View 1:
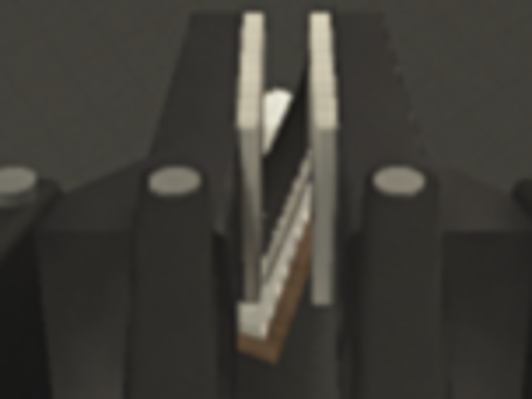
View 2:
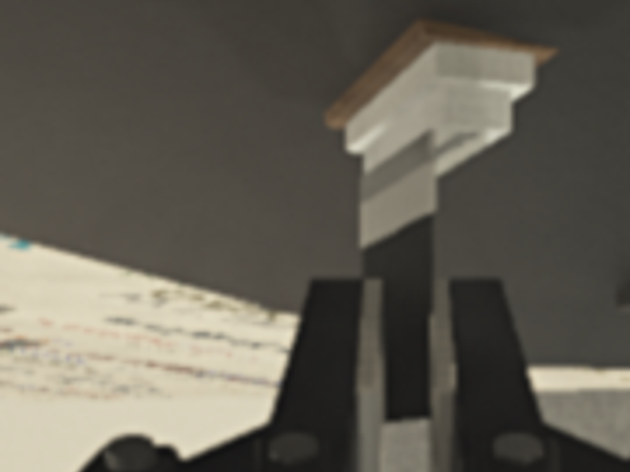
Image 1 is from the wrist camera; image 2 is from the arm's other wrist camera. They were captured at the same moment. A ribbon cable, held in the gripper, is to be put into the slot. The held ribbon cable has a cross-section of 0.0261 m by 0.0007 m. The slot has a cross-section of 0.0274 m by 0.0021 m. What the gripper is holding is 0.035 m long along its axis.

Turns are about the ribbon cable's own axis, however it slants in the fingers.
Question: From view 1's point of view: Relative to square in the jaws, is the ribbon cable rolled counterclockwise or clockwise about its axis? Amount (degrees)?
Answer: clockwise, 20 deg
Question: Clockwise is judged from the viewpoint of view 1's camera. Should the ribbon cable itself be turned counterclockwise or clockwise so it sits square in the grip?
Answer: counterclockwise
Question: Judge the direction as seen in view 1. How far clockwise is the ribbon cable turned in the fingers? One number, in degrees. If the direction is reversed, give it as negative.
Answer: +20
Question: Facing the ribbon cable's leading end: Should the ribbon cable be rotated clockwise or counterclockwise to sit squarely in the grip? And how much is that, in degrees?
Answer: clockwise, 20 deg
